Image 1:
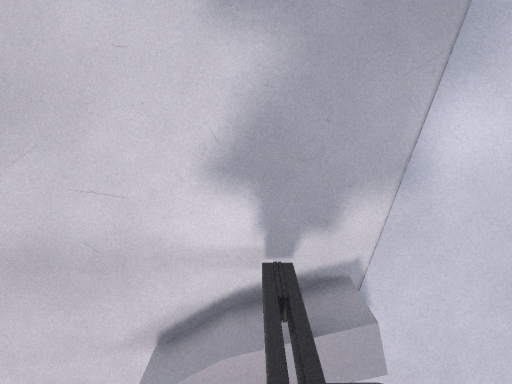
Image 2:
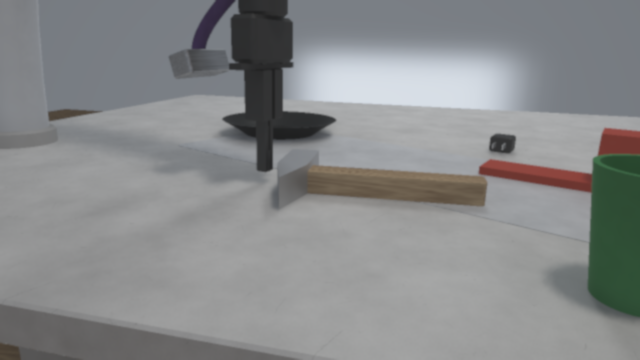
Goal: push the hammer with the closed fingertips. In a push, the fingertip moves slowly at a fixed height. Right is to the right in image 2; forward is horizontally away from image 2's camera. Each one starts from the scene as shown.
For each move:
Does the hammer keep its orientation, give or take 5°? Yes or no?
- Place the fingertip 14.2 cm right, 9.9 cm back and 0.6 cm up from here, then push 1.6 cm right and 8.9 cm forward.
No
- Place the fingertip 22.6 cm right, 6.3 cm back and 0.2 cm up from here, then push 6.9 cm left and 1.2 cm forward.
Yes
